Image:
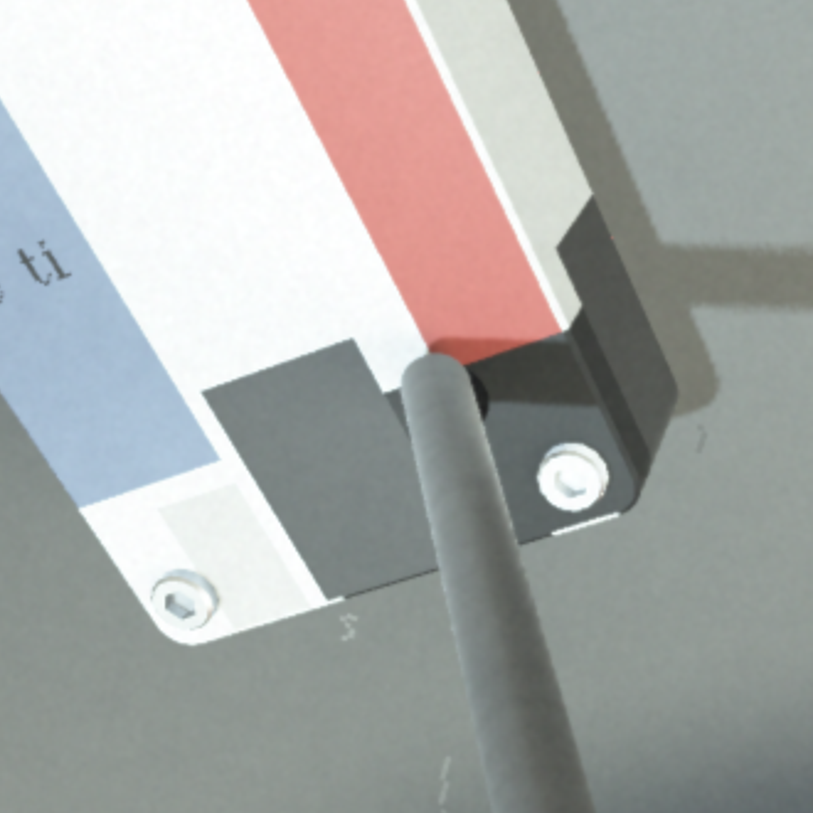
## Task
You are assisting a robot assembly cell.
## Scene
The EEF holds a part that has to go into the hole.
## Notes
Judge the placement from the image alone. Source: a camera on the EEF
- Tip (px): [435, 385]
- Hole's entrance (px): [453, 398]
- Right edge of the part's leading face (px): [469, 380]
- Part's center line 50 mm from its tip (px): [520, 718]
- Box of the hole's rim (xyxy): [417, 364, 489, 432]
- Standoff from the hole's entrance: 3.2 mm
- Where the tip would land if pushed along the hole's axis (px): [445, 371]

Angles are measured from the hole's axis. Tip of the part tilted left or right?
Left

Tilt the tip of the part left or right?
Right

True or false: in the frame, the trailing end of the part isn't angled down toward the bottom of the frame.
False

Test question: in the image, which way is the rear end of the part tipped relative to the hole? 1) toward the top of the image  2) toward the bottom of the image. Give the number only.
2

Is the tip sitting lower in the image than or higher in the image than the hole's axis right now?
Higher
